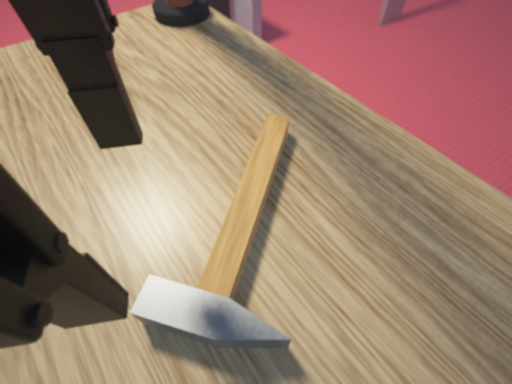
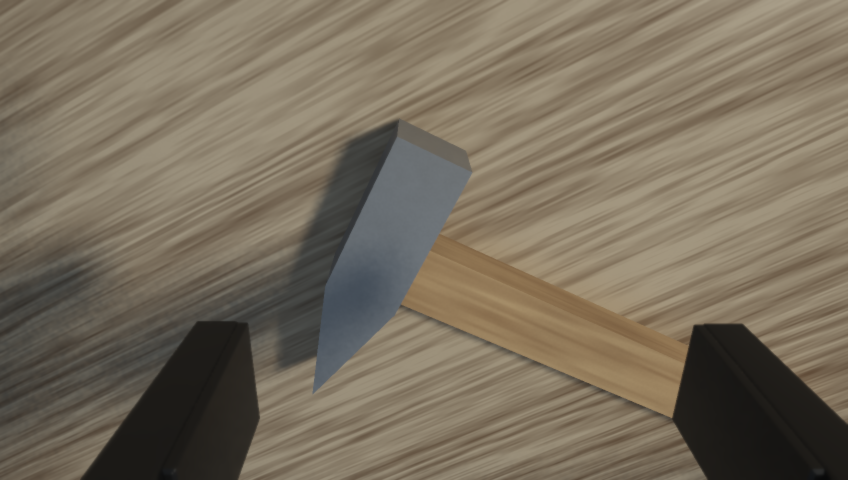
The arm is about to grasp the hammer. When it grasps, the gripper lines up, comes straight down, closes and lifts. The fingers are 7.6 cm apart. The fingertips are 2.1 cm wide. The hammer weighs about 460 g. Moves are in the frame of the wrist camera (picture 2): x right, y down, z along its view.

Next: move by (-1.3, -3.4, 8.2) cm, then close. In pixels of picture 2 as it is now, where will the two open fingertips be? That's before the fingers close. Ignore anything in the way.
(289, 204) and (528, 206)

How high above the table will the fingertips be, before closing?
2.5 cm

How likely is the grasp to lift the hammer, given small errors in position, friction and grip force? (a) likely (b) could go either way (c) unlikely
b
